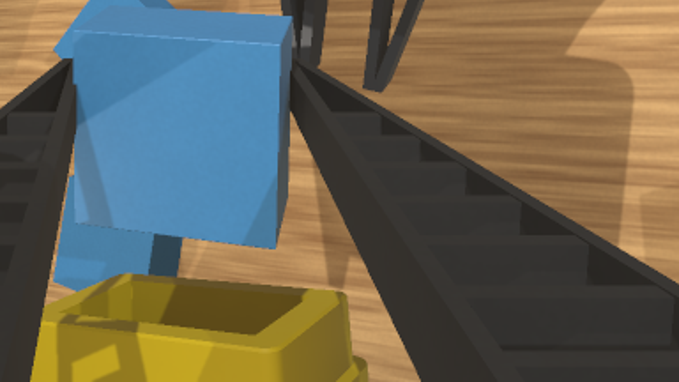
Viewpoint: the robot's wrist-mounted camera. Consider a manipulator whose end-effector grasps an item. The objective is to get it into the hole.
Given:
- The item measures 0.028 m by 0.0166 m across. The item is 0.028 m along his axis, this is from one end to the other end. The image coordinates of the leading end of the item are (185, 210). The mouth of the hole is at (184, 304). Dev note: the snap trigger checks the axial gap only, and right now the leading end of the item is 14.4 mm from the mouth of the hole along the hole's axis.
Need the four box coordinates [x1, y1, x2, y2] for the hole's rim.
[57, 280, 310, 335]

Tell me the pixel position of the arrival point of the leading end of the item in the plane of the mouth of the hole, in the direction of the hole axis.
(191, 315)

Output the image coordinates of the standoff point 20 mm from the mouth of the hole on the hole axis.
(176, 166)

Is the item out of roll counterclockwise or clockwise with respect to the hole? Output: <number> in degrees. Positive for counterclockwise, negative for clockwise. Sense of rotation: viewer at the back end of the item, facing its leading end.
15

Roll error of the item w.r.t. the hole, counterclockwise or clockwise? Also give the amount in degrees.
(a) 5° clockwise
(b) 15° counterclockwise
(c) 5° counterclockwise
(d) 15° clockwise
b

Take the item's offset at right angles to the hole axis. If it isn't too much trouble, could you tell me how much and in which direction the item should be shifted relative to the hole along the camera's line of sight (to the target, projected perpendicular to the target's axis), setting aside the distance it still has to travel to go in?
5.8 mm away from the camera

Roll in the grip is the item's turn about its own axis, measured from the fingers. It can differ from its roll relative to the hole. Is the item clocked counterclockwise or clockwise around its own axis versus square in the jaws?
clockwise

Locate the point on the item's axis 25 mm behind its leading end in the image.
(186, 42)

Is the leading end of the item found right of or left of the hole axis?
right

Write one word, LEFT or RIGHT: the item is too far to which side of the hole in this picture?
RIGHT

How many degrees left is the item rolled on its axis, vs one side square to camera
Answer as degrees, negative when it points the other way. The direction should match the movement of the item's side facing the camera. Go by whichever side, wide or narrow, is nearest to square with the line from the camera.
12

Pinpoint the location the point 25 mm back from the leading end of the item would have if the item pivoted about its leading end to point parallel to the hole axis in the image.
(174, 37)

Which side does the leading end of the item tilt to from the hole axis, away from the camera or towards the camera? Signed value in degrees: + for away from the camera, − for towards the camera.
17

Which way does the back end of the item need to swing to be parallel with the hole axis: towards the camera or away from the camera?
away
